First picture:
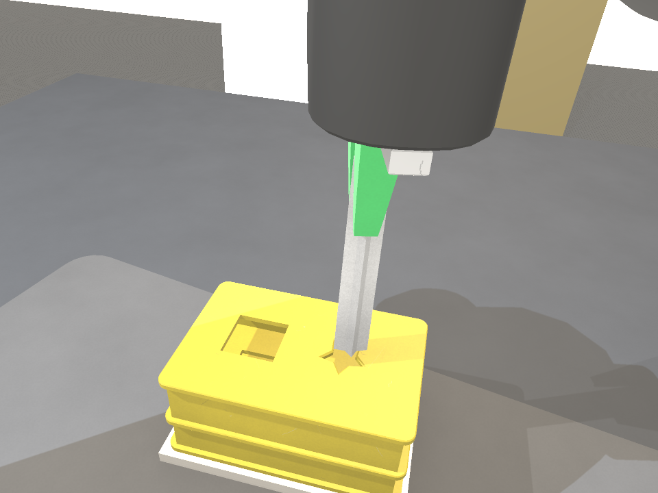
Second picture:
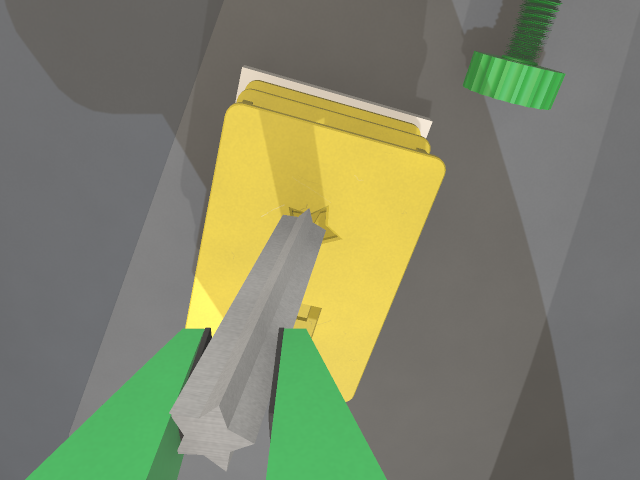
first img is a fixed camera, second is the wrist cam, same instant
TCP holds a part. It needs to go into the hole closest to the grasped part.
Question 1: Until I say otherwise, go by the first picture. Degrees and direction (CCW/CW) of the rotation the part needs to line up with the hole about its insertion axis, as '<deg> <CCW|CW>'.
15 CW
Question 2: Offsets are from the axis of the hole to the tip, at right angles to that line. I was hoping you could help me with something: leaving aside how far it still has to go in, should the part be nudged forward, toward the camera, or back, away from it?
forward
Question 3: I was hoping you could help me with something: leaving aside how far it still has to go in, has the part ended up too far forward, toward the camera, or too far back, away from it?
back
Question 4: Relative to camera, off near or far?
Far
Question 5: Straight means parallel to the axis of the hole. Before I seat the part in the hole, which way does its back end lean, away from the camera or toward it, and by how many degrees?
Away from the camera, by 8 degrees.
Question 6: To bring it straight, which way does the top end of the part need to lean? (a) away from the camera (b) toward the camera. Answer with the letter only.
b
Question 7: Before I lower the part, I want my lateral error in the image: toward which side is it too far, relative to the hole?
The right.
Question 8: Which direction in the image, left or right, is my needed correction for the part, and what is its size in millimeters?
Left, 2 mm
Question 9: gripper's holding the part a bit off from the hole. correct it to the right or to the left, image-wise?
to the left
